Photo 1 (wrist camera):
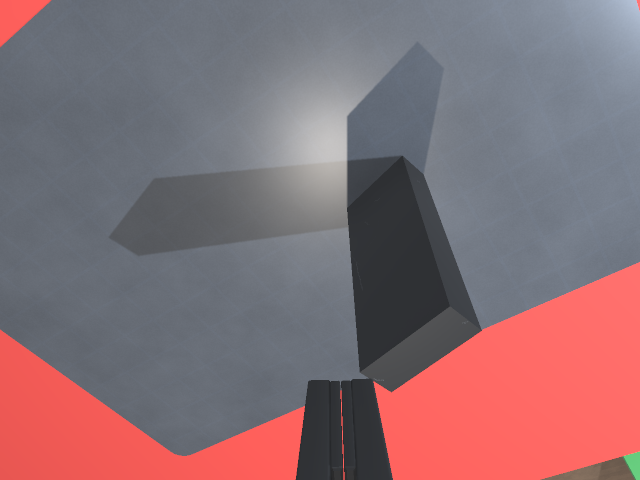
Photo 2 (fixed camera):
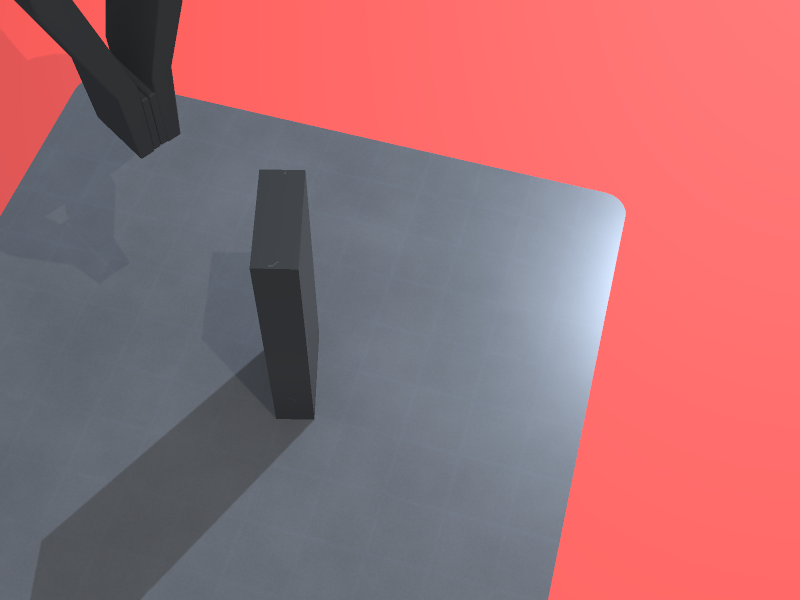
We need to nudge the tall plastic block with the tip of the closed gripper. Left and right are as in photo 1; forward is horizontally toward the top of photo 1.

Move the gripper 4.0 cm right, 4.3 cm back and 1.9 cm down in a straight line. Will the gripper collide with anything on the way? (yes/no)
no
